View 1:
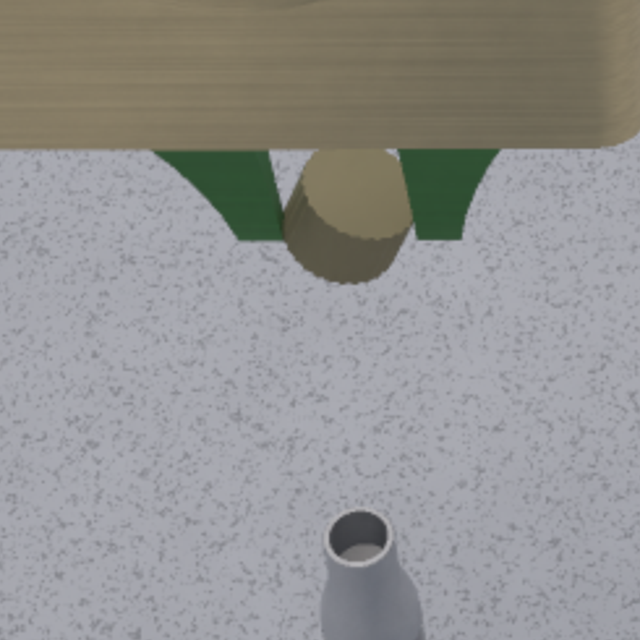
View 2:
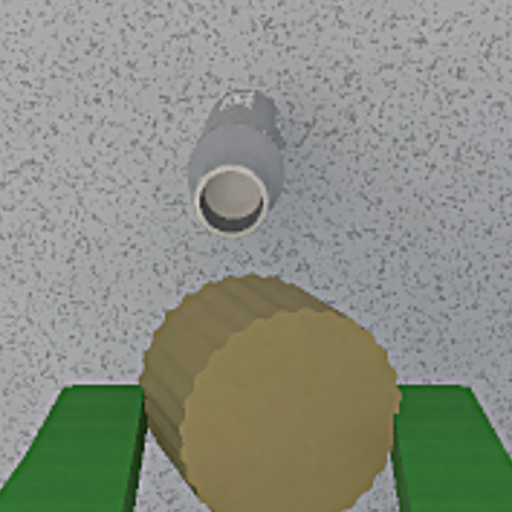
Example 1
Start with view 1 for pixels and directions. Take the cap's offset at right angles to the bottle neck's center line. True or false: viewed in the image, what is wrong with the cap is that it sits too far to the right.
True
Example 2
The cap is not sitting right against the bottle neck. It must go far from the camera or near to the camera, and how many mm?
Near to the camera, by 1.0 mm.
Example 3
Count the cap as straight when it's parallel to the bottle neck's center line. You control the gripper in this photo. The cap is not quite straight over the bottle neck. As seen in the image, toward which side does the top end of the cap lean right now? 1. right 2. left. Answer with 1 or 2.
1
